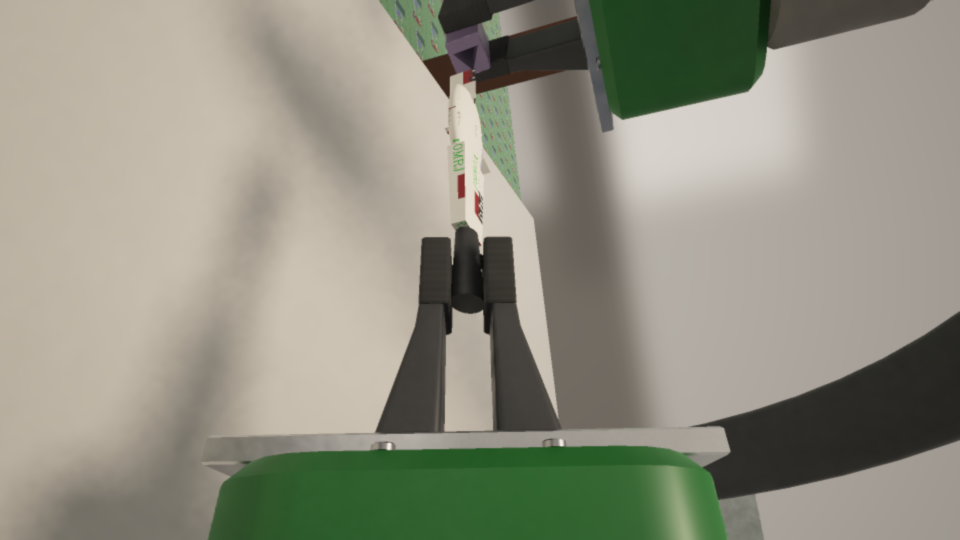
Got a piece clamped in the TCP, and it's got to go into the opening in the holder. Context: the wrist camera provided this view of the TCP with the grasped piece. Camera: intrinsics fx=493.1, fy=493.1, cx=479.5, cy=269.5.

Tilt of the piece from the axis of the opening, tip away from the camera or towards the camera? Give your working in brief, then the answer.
If it were straight, the piece would be seen about 28° from end-on
It's seen about 36° from end-on
Its tail end leans 36 - 28 = 8° away from the camera, so its tip points towards the camera
So: Towards
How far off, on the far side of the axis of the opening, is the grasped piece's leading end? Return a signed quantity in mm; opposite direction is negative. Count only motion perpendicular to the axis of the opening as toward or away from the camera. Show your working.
Tip at (465, 78), opening at (468, 56)
Gap along the axis ≈ 20.1 mm
Pushed straight in, it lands at (465, 52)
Its miss has a component of 3.9 px towards the camera
Scale that way ≈ 2.4 px/mm
Offset = 3.9 / 2.4 = 1.6 mm
So: -1.6
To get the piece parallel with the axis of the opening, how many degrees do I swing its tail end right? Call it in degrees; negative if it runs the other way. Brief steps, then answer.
Tip at (465, 78)
50 mm back along its center line: (466, 175)
If it were straight, that would be at (465, 159)
The difference has a component of 0.7 px right
At about 3.12 px/mm, that's 0.7 / 3.12 = 0.2 mm
Its tail end leans asin(0.2 / 50) = 0° that way
So: 0
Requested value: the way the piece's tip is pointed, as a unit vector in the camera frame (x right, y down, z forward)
[-0.02, -0.85, 0.53]
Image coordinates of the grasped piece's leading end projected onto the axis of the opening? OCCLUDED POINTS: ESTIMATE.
(468, 82)
